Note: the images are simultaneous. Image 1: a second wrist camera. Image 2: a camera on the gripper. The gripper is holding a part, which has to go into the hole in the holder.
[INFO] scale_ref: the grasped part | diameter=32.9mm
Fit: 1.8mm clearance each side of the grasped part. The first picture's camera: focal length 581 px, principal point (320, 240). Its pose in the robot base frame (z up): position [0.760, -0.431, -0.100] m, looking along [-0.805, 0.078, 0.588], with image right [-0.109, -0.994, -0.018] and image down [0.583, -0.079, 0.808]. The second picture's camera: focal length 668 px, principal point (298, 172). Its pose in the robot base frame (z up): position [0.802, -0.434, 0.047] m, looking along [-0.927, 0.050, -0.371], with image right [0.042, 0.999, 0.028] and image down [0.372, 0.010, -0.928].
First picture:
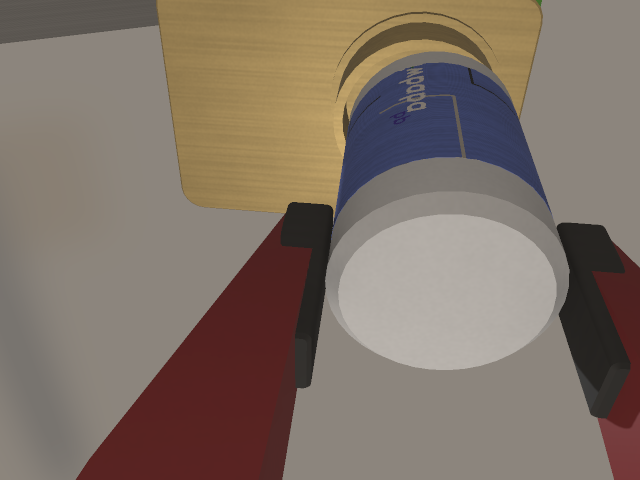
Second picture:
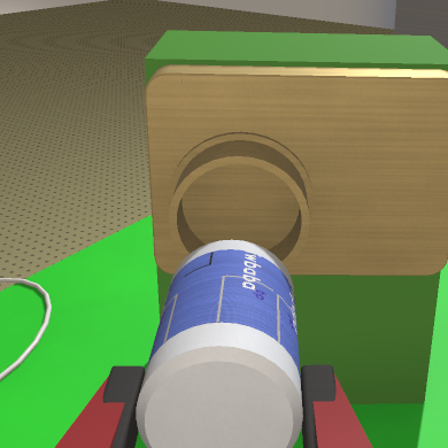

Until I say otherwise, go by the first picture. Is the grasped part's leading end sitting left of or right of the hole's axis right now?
right
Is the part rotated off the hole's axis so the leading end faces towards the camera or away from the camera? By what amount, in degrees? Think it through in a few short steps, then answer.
Leading end at (429, 127)
50 mm back along its center line: (443, 296)
If it were straight, that would be at (445, 285)
The difference has a component of 11.1 px away from the camera
At about 5.6 px/mm, that's 11.1 / 5.6 = 2.0 mm
Its back end leans asin(2.0 / 50) = 2° that way, so its leading end points towards the camera
Answer: towards, 2 degrees
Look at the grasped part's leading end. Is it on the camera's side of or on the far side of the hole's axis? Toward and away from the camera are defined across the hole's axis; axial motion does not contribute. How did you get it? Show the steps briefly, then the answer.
The first picture: leading end at (429, 127), hole at (416, 124)
The second picture: leading end at (232, 292), hole at (239, 221)
Let g be the gap along the axis, d the offset away from the first picture's camera, and s the offset to the right in the first picture
s ≈ 2.8 mm
In the first picture it looks 0.8 mm out along the axis: 0.42 g + 0.91 d - 0.02 s = 0.8
In the second picture it looks 18.9 mm out along the axis: 0.44 g - 0.86 d + 0.24 s = 18.9
Solving: g = 22.7 mm, d = -9.6 mm
Answer: camera's side
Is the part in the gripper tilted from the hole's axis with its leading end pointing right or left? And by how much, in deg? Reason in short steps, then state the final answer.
Leading end at (429, 127)
50 mm back along its center line: (443, 296)
If it were straight, that would be at (445, 285)
The difference has a component of 2.4 px left
At about 7.51 px/mm, that's 2.4 / 7.51 = 0.3 mm
Its back end leans asin(0.3 / 50) = 0° that way
Answer: 0 degrees
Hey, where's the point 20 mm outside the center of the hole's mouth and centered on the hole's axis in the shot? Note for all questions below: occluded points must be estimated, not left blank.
(418, 163)
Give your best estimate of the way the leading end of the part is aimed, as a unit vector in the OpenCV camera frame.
[0.11, -0.62, 0.78]
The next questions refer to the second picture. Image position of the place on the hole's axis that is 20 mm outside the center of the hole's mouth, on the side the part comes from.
(236, 255)
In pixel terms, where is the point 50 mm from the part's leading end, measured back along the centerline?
(219, 421)
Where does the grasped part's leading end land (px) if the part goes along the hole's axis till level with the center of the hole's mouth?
(236, 251)
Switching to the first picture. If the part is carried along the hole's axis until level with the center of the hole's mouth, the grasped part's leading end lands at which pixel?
(425, 86)
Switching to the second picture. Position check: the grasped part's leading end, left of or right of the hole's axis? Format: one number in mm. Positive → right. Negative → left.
-0.1
